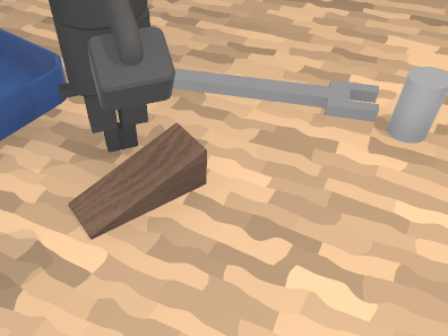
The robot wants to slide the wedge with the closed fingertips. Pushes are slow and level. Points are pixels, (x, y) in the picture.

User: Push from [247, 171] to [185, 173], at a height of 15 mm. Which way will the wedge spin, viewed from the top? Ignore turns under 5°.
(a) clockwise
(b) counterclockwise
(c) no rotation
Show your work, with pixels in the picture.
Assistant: In the picture, it goes mostly left.
The center of mass is at [153, 176].
The push's line passes through the center of mass.
Pushing left, through the center of mass, slides it with almost no turn.
Answer: c
